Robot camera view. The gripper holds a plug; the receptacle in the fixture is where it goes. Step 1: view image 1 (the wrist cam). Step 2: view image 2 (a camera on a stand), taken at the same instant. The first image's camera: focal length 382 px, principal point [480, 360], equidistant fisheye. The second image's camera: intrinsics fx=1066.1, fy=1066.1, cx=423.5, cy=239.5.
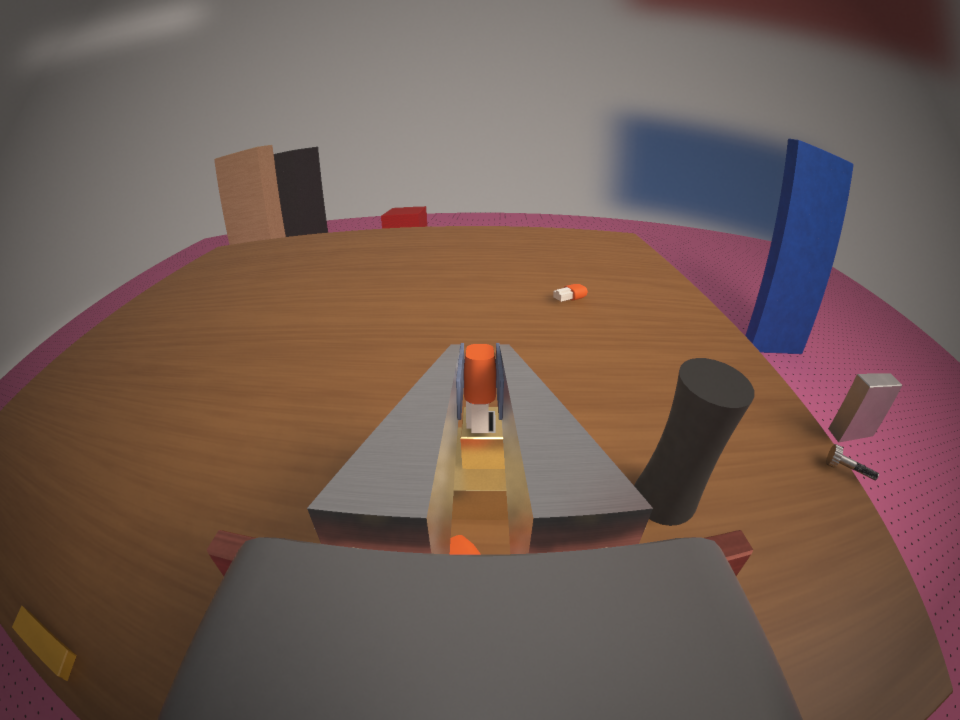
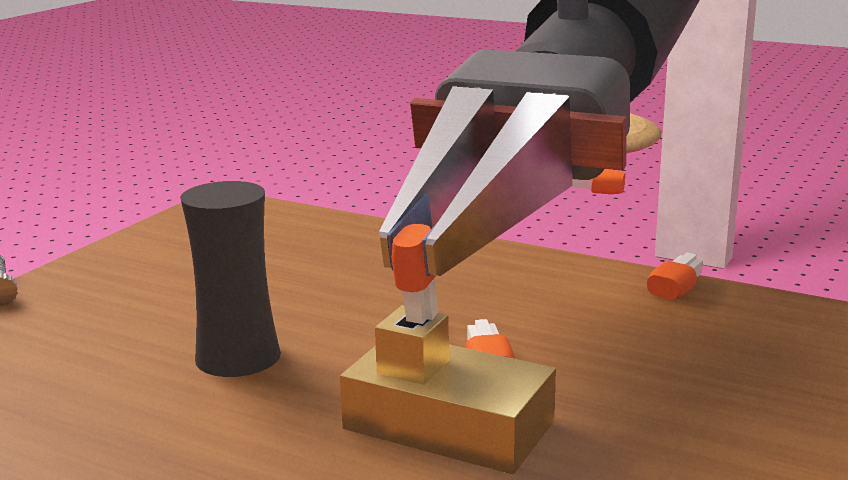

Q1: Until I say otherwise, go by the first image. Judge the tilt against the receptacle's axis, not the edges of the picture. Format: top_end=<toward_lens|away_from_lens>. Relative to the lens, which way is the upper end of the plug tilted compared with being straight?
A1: top_end=away_from_lens
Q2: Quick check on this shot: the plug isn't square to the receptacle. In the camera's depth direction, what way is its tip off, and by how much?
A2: Toward the camera, 9°
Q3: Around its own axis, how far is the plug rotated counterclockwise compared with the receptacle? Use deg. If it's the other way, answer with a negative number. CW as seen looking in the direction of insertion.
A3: +2
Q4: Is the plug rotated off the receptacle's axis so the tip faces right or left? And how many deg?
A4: Left, 1 degree
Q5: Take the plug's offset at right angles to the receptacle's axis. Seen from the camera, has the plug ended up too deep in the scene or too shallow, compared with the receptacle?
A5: Too shallow
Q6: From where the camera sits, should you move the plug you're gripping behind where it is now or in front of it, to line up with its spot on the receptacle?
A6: Behind
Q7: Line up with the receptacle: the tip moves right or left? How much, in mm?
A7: Right, 2.1 mm
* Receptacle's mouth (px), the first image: [484, 421]
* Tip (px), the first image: [480, 425]
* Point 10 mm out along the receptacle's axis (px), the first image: [484, 403]
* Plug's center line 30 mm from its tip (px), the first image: [480, 358]
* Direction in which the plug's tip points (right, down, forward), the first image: [0.00, 0.92, 0.40]
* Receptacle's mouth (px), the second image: [412, 320]
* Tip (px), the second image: [421, 314]
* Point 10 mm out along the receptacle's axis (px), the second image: [411, 294]
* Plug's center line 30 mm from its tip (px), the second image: [412, 242]
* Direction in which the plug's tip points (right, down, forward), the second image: [0.10, 0.86, 0.50]
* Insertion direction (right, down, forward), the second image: [0.02, 0.93, 0.37]
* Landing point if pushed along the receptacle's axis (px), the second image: [421, 316]
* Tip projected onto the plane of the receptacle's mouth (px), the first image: [480, 427]
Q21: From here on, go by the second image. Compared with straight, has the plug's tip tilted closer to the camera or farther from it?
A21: Farther from the camera.
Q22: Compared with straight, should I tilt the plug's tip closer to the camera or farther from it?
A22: Closer to the camera.
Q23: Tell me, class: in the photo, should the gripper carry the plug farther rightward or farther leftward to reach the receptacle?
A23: It should carry it farther leftward.
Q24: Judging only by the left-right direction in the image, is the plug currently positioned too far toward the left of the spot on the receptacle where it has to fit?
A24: No
